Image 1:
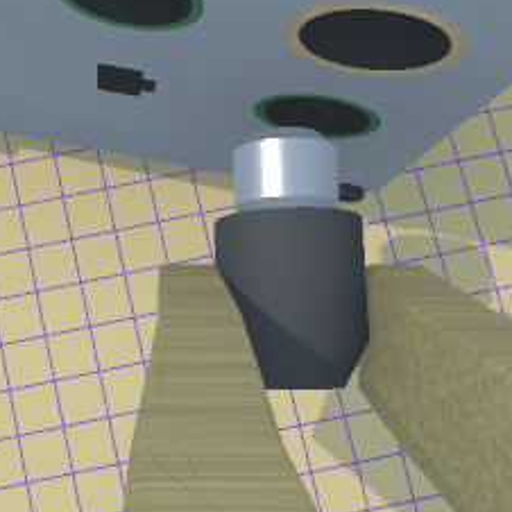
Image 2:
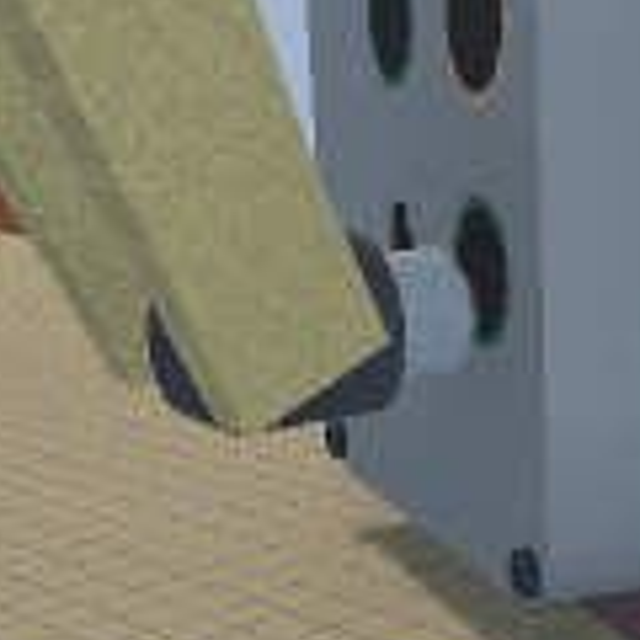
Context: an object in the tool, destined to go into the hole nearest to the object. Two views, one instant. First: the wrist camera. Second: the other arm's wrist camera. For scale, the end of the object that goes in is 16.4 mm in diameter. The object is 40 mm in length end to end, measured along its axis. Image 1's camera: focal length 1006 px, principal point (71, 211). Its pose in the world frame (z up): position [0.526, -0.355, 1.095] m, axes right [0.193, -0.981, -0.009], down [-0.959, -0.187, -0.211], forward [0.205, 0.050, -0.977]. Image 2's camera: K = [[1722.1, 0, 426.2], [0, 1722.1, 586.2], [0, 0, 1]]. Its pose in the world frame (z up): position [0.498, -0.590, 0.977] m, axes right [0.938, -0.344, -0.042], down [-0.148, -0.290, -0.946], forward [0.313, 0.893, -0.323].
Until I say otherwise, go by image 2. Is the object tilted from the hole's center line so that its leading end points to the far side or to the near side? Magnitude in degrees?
11° to the far side
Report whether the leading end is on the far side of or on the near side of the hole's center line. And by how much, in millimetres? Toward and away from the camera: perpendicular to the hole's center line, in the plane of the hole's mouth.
4.6 mm to the far side
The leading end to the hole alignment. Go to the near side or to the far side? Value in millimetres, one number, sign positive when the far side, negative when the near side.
-4.6
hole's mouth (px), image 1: (316, 116)
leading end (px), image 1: (283, 136)
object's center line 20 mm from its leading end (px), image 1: (288, 259)
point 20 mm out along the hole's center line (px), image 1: (297, 239)
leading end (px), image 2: (453, 308)
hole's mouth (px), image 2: (480, 271)
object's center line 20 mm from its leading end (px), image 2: (319, 329)
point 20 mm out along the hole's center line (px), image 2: (333, 286)
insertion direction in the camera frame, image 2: [0.94, -0.15, 0.31]
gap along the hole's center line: 2.6 mm
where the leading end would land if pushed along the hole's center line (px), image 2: (471, 306)
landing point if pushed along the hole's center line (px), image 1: (285, 121)
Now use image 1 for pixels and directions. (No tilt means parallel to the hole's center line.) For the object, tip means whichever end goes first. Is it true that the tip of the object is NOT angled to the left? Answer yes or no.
no
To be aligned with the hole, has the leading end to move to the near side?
yes
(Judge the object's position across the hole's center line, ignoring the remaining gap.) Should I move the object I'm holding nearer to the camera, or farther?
I should move it nearer.
